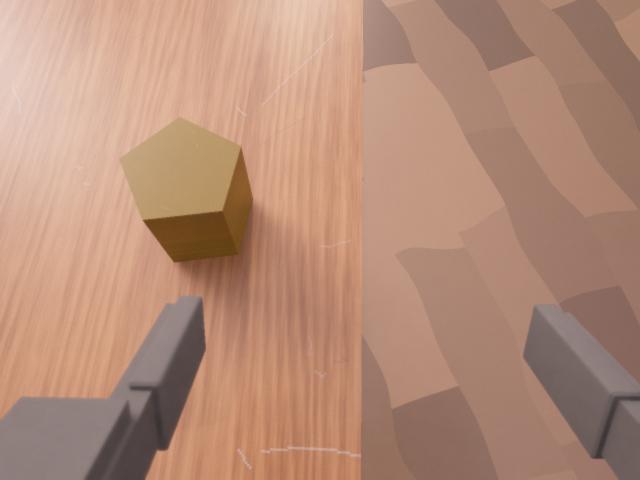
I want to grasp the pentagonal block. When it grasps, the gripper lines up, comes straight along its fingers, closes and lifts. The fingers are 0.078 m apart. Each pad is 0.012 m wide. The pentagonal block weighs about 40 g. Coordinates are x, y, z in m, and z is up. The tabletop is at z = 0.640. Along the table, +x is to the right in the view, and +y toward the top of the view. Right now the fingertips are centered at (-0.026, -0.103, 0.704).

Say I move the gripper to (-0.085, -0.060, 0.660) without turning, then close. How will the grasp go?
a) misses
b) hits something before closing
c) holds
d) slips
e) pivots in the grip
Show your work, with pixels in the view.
Open fingertips: (76, 234) and (293, 240)
Their height above the table: 0.020 m
Way in: clear.
The fingers overlap it by 0.009 m from their tips.
Width at the pads: 0.028 m
Once gripped, the pads press on it about 20° from head-on.
Weight: about 40 g
Center of mass: (193, 196)
The pads can hold that.
Answer: c
